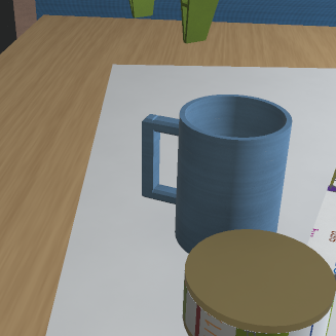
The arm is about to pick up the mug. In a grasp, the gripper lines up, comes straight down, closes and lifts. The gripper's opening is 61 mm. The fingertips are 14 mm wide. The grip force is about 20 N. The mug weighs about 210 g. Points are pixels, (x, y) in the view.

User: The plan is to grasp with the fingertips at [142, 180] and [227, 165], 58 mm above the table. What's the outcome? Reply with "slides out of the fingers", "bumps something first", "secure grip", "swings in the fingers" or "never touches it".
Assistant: secure grip
